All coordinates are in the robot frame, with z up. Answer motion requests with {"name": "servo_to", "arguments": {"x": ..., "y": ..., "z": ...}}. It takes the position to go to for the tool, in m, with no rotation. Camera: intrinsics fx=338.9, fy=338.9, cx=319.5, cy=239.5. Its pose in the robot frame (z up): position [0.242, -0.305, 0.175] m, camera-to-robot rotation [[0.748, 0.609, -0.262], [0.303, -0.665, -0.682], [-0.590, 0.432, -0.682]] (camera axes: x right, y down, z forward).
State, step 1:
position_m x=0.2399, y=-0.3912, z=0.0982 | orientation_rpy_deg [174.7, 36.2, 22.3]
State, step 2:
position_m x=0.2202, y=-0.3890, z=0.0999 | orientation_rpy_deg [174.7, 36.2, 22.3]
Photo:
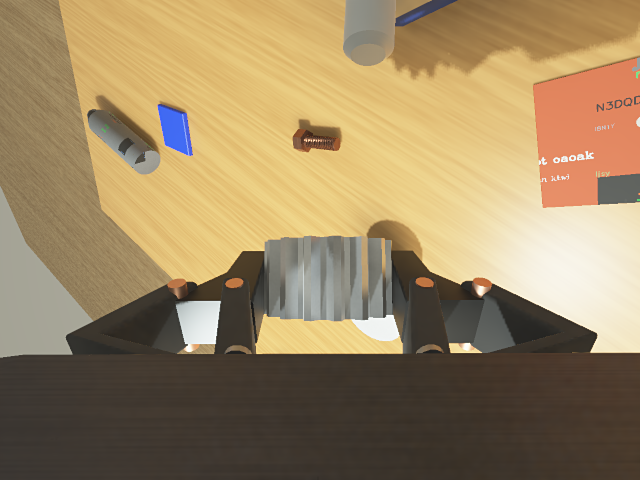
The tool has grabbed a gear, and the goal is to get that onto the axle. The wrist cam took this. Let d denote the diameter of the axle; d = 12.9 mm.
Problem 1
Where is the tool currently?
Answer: x=0.2202, y=-0.3890, z=0.0999
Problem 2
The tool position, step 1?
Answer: x=0.2399, y=-0.3912, z=0.0982
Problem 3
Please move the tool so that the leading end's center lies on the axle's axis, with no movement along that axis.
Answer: {"name": "servo_to", "arguments": {"x": 0.2311, "y": -0.3674, "z": 0.1131}}
